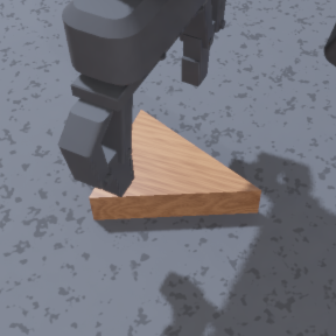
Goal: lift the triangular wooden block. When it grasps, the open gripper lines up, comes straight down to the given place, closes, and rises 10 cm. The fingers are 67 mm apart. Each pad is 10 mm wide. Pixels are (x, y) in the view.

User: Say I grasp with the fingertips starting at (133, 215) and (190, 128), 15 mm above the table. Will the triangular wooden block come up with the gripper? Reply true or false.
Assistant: true
